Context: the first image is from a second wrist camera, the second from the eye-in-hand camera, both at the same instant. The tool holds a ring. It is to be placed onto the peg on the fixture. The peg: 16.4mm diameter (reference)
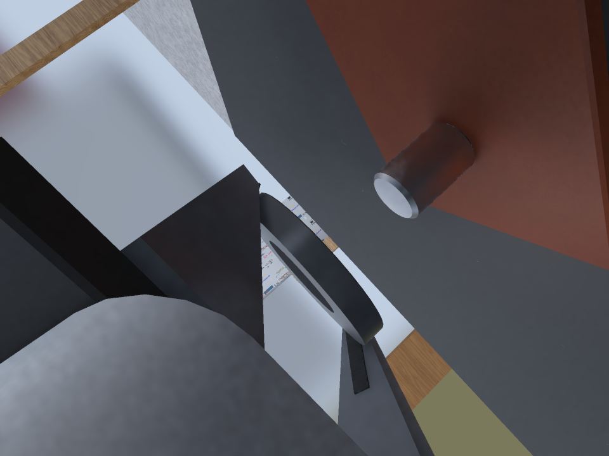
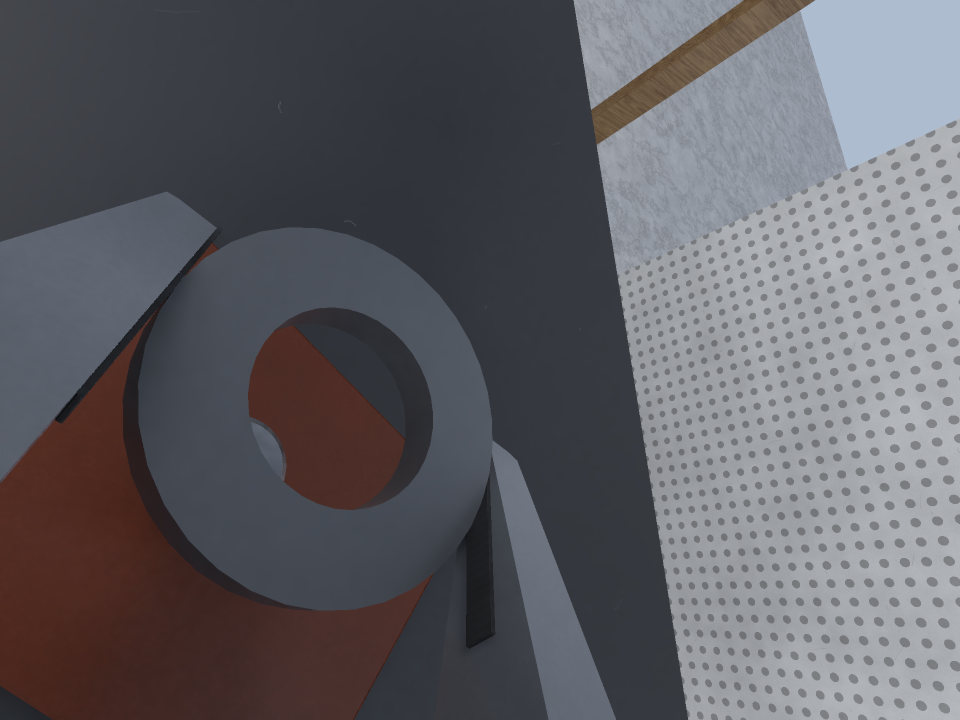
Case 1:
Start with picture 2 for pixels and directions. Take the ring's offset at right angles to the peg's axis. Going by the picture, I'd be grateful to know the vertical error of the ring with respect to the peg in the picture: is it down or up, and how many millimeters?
Up, 1.5 mm

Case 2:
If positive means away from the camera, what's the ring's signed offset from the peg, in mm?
+2.0 mm

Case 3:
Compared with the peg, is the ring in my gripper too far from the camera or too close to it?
It's too far from the camera.
